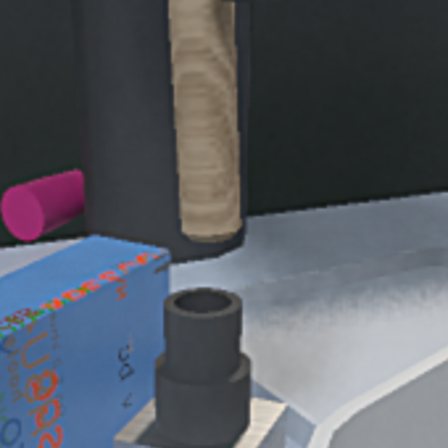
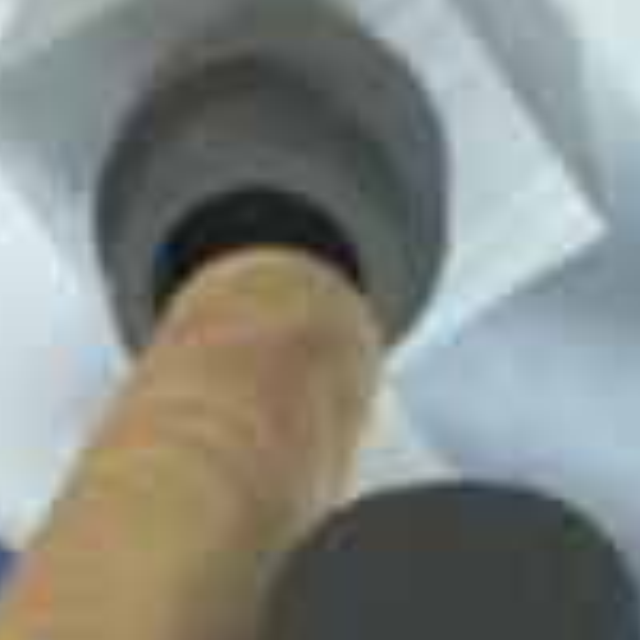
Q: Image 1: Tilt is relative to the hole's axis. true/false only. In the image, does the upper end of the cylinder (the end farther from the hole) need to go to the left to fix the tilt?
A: false
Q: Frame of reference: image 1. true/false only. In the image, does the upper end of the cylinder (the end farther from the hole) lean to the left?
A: true
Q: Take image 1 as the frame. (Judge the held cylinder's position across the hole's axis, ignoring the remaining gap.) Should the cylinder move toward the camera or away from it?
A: away
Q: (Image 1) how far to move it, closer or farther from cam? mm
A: farther, 0.9 mm
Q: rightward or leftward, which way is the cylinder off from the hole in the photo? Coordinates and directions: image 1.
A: rightward
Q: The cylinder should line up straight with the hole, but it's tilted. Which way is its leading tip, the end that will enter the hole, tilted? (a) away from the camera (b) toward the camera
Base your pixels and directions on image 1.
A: b
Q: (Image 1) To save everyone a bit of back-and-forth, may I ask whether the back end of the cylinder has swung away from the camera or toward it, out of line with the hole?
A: Away
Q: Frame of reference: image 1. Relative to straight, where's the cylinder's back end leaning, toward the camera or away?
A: It's leaning away from the camera.
